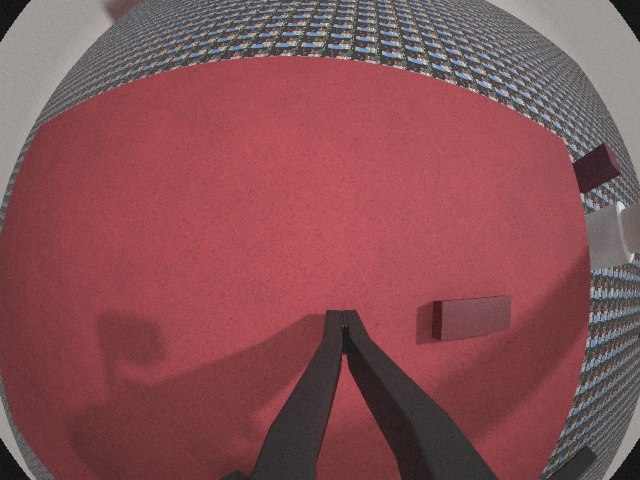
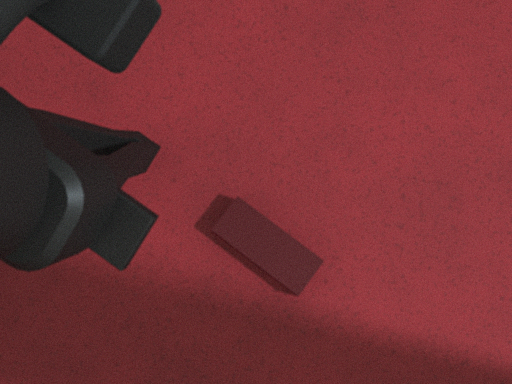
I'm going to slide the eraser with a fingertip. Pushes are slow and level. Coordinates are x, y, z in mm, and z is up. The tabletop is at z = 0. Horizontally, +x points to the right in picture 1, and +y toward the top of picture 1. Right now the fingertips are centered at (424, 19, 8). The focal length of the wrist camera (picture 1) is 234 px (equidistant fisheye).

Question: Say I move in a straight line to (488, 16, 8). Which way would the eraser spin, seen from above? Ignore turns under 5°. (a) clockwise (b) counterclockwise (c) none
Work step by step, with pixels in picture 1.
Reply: The push goes from (340, 324) to (449, 321).
In picture 1, it goes mostly right.
The center of mass is at (474, 316).
The push's line passes through the center of mass.
Pushing right, through the center of mass, slides it with almost no turn.
Answer: c

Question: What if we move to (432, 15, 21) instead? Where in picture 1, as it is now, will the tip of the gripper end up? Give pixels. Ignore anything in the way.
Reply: (361, 335)
